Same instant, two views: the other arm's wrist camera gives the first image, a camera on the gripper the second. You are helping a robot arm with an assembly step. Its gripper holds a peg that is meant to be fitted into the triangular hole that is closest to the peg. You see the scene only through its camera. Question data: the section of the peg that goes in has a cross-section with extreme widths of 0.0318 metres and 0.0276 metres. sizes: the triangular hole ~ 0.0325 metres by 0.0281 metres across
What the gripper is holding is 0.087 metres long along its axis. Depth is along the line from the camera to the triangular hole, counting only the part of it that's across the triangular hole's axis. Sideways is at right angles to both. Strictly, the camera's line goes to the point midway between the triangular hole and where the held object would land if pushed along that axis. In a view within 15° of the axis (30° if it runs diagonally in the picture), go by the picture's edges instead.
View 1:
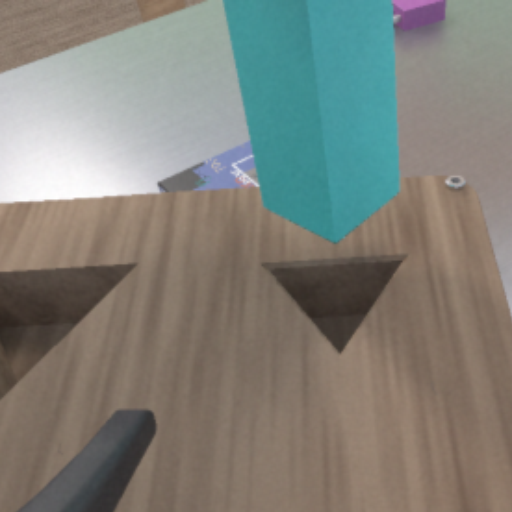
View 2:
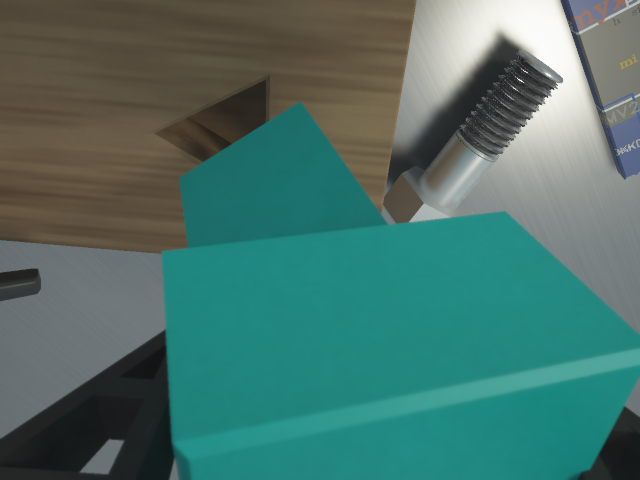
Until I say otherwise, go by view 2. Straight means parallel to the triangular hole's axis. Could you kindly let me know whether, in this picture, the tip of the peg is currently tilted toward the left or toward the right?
The tip is tilted toward the left.
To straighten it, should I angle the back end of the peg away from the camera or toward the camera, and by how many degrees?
Away from the camera, 8 degrees
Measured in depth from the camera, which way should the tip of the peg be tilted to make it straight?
Toward the camera
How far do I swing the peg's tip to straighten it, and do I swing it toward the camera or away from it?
8°, toward the camera
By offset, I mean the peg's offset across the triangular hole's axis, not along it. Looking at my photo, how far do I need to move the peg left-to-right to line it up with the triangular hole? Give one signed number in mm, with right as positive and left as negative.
-9 mm
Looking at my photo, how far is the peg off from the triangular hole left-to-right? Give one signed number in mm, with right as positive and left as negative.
+9 mm
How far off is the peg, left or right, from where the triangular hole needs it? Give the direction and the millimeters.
9 mm right
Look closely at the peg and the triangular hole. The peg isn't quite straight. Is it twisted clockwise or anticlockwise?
anticlockwise
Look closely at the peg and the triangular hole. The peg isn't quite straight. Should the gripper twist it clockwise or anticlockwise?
clockwise
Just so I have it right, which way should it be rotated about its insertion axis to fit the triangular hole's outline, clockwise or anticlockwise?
Clockwise
